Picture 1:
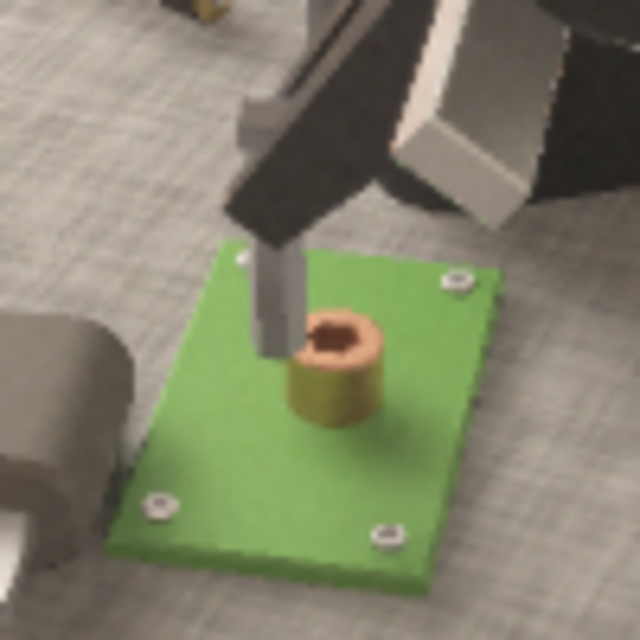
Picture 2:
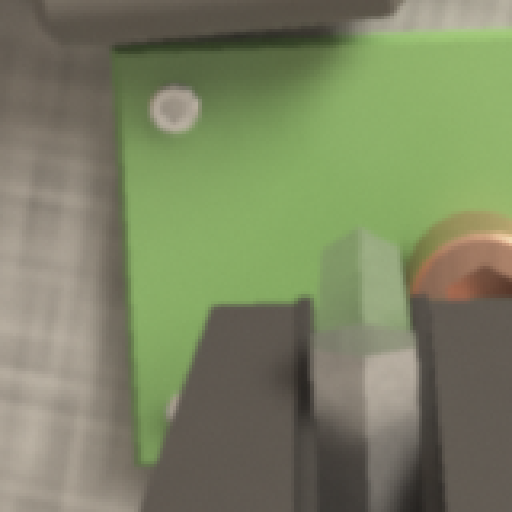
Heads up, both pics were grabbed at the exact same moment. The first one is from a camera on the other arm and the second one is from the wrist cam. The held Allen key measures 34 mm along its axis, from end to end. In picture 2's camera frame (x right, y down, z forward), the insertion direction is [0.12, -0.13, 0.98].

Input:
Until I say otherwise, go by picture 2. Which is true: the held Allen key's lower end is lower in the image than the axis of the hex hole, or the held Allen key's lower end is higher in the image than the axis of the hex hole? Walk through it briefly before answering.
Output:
Leading end at x=360, y=268, hex hole at x=486, y=307
Gap along the axis ≈ 5.4 mm
Pushed straight in, it lands at x=360, y=252
Its miss has a component of 51.2 px toward the top of the picture
Scale that way ≈ 12.1 px/mm
Offset = 51.2 / 12.1 = 4.2 mm
So: Higher

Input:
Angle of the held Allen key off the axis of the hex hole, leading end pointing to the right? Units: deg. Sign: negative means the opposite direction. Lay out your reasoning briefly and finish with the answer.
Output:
Leading end at x=360, y=268
30 mm back along its center line: x=365, y=392
If it were straight, that would be at x=365, y=392
The difference has a component of 0.0 px to the left
At about 17.15 px/mm, that's 0.0 / 17.15 = 0.0 mm
Its tail end leans asin(0.0 / 30) = 0° that way
So: 0
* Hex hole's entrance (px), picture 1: x=334, y=337
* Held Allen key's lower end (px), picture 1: x=278, y=346
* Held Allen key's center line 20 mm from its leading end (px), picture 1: x=275, y=207
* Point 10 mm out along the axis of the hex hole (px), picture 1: x=334, y=270
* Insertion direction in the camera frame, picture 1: [0.03, 0.75, 0.66]
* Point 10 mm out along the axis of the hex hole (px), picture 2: x=498, y=343
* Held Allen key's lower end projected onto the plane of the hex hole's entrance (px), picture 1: x=278, y=382
